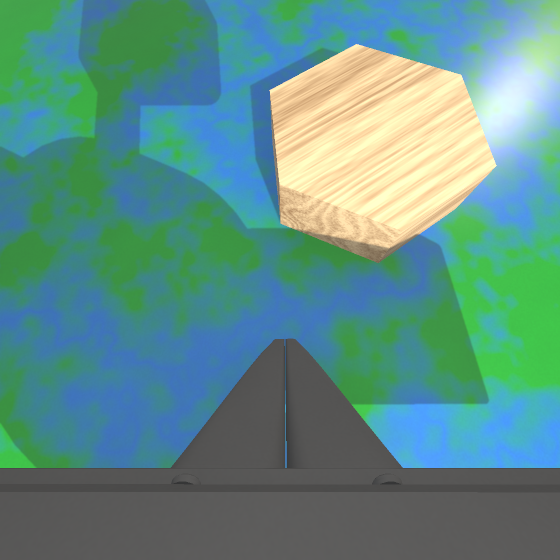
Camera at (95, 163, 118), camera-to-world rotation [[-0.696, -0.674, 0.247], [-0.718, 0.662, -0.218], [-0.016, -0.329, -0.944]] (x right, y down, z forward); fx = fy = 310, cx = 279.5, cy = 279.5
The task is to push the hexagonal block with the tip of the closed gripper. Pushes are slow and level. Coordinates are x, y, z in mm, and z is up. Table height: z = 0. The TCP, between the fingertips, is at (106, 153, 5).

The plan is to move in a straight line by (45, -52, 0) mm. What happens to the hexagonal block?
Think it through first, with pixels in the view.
The push goes from (285, 343) to (298, 181).
In the view, it goes mostly up.
The center of mass is at (367, 152). Projected to the push's height, it's at (362, 165).
The push's line passes left of the center of mass.
Pushing up, left of the center of mass, turns it clockwise.
Answer: It slides, and turns clockwise by about 20° (seen from above).

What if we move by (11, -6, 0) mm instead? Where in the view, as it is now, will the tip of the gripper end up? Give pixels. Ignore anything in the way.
(275, 309)
